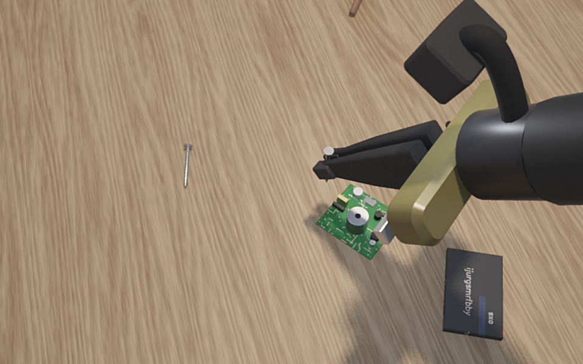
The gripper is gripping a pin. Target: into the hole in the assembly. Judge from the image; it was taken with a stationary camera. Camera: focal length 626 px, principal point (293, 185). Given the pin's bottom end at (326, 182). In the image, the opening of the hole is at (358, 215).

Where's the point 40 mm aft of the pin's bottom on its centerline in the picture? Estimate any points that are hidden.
(328, 151)
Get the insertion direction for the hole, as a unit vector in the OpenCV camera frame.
[0.01, 0.55, 0.84]
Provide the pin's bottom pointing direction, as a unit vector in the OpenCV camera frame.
[0.01, 0.55, 0.84]
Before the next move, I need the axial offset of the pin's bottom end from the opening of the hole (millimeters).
13.0 mm
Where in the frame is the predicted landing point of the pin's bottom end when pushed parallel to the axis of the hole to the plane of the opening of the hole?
(325, 191)
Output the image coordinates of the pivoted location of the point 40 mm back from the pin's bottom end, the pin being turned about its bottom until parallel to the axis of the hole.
(328, 151)
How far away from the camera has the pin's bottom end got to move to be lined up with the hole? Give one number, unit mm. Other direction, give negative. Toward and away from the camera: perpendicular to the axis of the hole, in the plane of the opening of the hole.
-18.8
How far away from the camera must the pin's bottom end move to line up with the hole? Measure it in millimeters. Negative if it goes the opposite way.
-18.8
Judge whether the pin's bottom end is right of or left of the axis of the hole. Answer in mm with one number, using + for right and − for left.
-26.9
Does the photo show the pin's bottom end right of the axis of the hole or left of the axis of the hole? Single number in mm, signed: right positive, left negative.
-26.9
